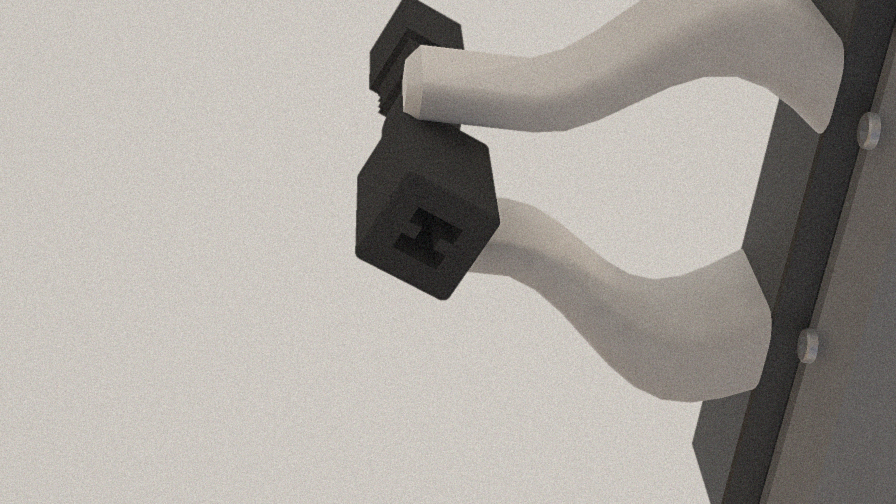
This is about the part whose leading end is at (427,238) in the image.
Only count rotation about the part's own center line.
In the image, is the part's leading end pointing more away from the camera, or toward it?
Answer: Toward

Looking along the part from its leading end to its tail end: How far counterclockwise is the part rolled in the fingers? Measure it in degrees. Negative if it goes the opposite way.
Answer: -24
